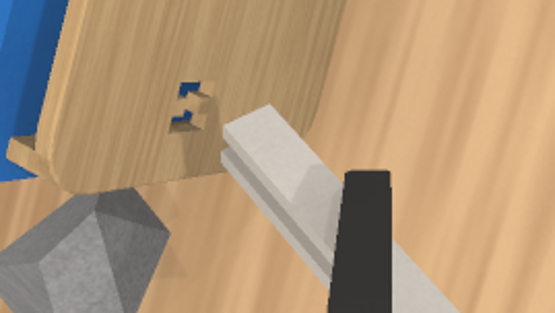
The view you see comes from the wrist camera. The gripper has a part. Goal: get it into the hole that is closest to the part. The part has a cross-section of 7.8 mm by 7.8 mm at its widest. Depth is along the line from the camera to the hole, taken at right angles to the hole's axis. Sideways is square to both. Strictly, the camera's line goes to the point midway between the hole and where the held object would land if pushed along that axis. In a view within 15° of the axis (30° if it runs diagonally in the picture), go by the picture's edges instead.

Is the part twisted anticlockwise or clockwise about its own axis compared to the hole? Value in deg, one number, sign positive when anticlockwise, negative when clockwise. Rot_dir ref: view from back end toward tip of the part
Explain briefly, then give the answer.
Across its tip, its midline runs from (221, 143) to (267, 122)
Matched to the hole, that would run from (225, 133) to (263, 132)
So it's rolled about 29° anticlockwise
Final answer: 29
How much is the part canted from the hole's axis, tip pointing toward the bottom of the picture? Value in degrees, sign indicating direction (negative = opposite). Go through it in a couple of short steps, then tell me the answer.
Tip at (245, 132)
30 mm back along its center line: (375, 282)
If it were straight, that would be at (418, 213)
The difference has a component of 80.9 px toward the bottom of the picture
At about 7.94 px/mm, that's 80.9 / 7.94 = 10.2 mm
Its back end leans asin(10.2 / 30) = 20° that way, so its tip points toward the top of the picture
Final answer: -20
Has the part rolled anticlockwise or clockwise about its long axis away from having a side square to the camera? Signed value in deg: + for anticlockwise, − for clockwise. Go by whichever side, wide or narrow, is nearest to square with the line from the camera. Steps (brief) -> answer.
Across its tip, its midline runs from (221, 143) to (267, 122)
Square to the camera, that would run from (223, 151) to (265, 114)
So it's rolled about 29° clockwise
Final answer: -29
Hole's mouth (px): (192, 106)
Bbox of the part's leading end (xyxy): [220, 106, 269, 159]
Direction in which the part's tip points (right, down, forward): [-0.64, -0.57, 0.51]
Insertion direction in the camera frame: [-0.83, -0.28, 0.49]
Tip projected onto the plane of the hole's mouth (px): (179, 102)
